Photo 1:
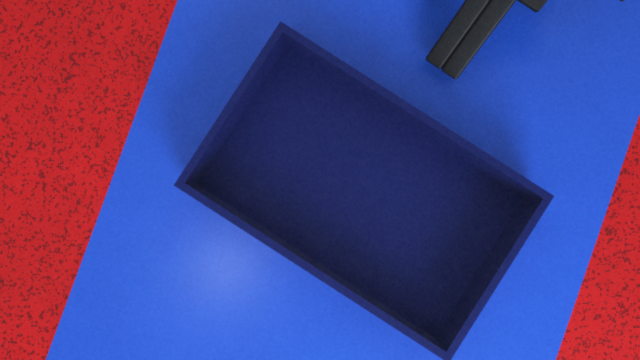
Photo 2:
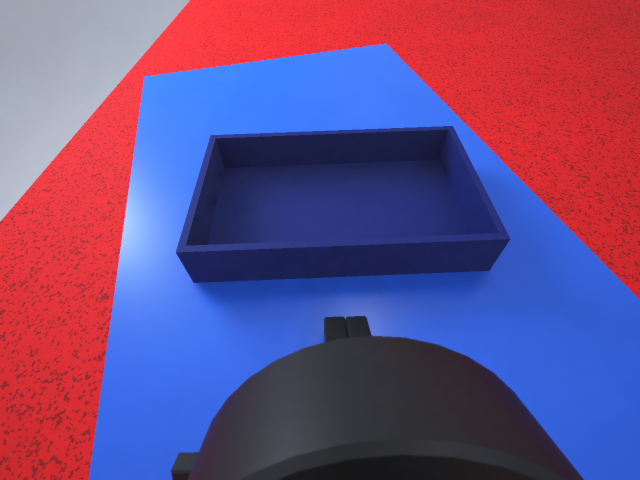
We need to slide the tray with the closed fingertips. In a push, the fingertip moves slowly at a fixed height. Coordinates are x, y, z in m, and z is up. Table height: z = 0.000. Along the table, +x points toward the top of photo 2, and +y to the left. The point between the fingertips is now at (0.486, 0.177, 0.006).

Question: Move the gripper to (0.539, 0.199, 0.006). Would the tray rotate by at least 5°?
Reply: Yes

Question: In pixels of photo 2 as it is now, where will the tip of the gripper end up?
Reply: (304, 238)

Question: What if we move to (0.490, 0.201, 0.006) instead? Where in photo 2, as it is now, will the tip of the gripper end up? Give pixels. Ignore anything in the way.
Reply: (295, 316)

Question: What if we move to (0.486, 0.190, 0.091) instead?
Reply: (309, 194)
